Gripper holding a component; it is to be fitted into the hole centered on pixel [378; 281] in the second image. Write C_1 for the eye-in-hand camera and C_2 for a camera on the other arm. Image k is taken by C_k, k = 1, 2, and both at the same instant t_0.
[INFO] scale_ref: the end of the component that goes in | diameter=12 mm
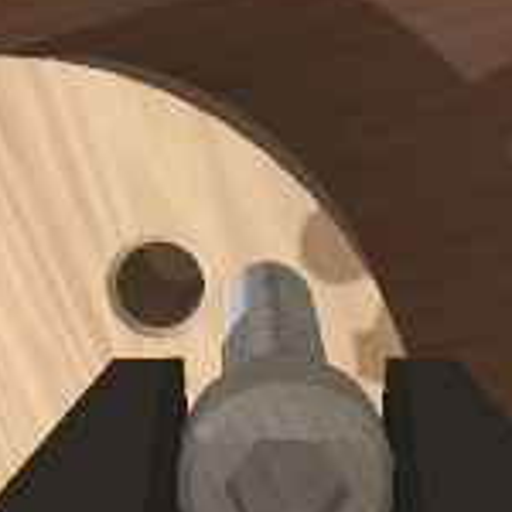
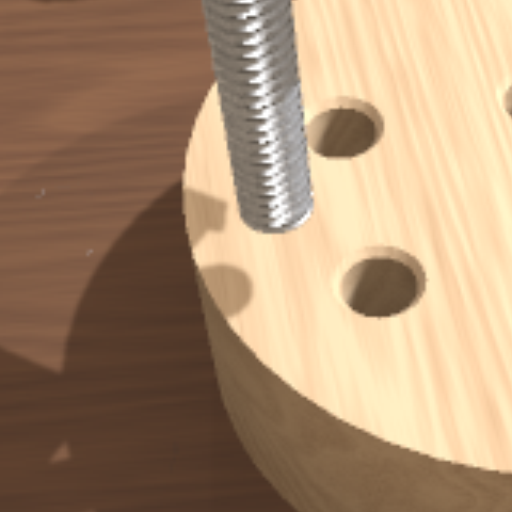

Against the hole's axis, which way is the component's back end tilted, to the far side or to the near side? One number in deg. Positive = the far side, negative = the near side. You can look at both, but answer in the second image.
3
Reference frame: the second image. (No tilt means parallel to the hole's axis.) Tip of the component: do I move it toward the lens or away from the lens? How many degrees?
Away from the lens, 3°
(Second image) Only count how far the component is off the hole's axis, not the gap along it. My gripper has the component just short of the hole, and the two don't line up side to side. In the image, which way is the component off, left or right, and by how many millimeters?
Left, 16 mm
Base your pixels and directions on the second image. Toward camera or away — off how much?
3 mm away from the camera.
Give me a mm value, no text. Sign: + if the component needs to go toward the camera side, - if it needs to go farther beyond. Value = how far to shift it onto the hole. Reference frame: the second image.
3
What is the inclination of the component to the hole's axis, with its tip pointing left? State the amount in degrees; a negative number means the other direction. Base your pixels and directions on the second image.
-2
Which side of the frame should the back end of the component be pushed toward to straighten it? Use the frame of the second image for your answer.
Right
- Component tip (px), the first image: (268,303)
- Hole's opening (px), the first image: (159,286)
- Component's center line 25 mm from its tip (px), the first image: (273,360)
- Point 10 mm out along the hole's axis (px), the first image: (151,301)
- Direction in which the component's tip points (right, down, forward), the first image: [-0.04, -0.26, 0.97]
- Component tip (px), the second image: (276,209)
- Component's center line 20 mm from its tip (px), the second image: (260,98)
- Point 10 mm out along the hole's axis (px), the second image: (378,237)
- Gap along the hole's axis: 14 mm
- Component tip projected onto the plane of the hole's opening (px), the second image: (283,272)
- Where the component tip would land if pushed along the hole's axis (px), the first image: (269,282)
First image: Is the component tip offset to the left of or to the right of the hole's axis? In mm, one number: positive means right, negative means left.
16
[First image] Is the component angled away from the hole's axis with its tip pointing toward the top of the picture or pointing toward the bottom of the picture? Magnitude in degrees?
3° up
